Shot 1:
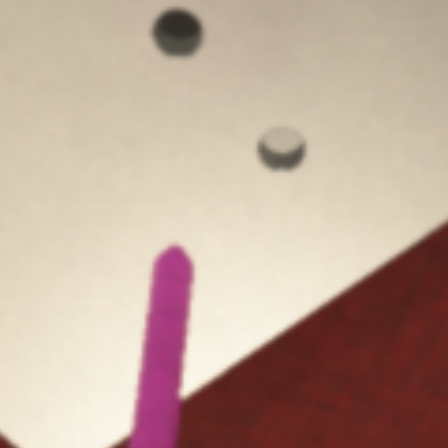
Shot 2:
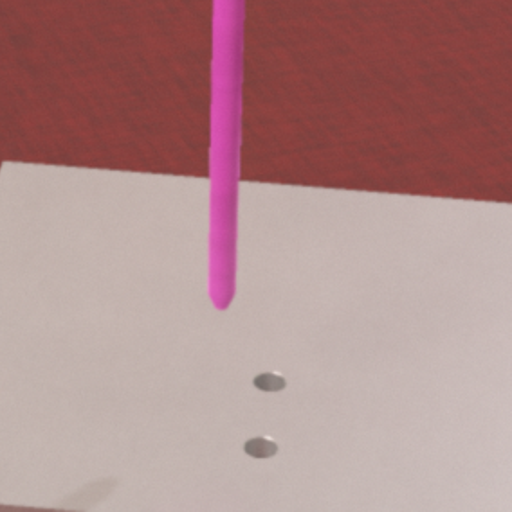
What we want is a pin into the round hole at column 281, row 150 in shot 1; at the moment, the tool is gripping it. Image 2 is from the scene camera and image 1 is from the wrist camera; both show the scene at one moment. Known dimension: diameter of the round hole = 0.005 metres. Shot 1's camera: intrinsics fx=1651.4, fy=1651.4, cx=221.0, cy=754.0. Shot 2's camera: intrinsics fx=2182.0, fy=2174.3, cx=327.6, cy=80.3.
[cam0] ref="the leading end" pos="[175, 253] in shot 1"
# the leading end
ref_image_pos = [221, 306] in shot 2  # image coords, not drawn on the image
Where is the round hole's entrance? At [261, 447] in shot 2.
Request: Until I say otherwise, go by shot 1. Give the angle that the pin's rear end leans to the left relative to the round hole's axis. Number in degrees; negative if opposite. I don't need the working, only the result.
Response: 0
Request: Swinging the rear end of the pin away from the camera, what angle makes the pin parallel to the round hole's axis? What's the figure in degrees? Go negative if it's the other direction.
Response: -2
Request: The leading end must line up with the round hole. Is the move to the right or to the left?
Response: Right
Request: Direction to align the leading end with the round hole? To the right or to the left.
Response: Right
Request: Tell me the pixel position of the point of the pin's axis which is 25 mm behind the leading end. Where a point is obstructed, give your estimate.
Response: [155, 423]
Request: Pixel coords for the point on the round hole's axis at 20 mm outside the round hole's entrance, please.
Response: [273, 260]
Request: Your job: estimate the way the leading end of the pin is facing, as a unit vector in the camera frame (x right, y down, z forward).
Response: [0.06, -0.79, 0.60]
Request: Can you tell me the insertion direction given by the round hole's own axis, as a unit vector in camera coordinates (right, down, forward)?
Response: [0.06, -0.77, 0.63]
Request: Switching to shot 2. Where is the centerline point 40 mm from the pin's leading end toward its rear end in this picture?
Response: [227, 64]
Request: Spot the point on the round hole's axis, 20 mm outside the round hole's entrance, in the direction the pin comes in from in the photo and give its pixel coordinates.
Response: [268, 333]
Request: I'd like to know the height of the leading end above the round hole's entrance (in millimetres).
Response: 20 mm
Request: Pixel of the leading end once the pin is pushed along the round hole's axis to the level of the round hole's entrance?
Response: [215, 416]
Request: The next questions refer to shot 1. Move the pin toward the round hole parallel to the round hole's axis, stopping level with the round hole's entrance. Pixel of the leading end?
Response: [190, 145]
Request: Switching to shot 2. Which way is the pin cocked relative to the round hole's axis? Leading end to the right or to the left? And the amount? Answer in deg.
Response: Right, 1°
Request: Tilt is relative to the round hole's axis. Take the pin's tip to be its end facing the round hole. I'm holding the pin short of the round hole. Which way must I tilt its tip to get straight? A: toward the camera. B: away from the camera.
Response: A
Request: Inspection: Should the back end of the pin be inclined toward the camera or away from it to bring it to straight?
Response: The back end should be inclined 2° away from the camera.
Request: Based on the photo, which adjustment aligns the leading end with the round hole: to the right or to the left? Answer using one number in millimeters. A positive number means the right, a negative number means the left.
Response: +7
